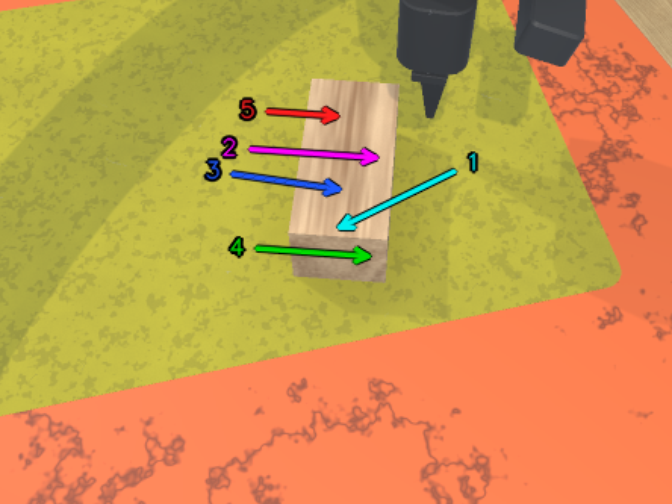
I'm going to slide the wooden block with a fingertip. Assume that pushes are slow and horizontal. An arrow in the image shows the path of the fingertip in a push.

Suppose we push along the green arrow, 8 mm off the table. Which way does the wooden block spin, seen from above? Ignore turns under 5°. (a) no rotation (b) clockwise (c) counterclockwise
c
